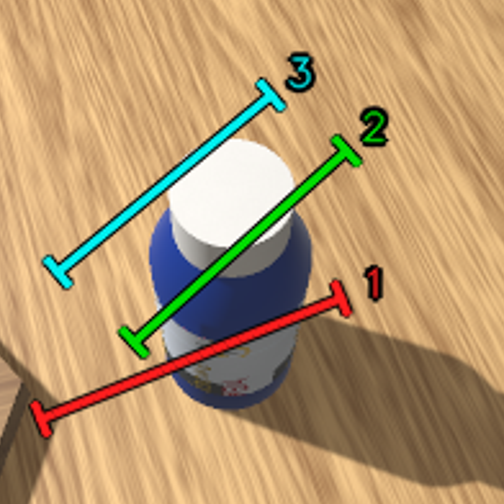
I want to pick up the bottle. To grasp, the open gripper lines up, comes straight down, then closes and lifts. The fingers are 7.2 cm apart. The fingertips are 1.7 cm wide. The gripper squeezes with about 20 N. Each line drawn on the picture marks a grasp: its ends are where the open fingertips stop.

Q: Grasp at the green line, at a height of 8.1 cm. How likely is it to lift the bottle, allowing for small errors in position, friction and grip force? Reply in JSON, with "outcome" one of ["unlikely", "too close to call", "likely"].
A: {"outcome": "likely"}
